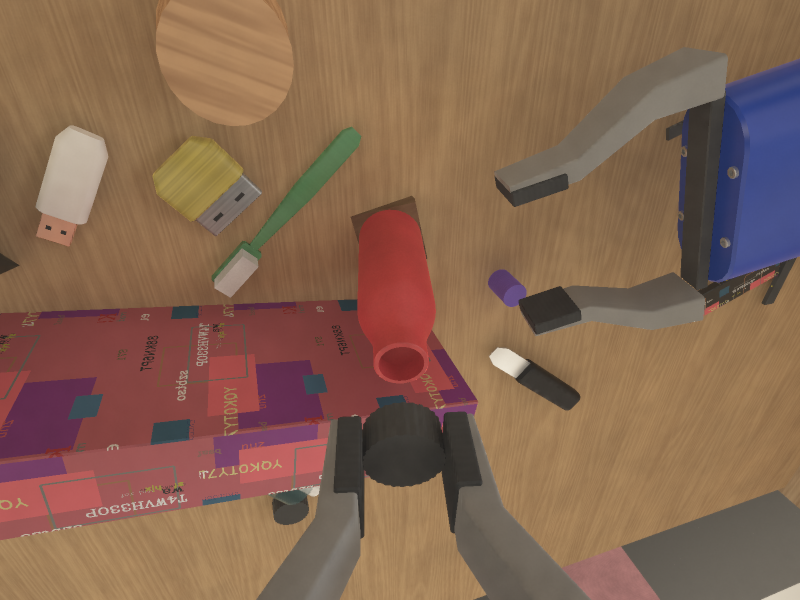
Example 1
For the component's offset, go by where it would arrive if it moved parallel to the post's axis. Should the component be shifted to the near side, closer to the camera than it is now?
No

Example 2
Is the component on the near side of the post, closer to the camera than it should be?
Yes

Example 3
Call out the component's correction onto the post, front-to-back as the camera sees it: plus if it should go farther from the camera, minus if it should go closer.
+0.8 mm

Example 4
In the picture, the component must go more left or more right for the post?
More right

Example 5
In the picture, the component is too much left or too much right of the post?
Too much left

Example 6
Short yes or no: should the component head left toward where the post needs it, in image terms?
No
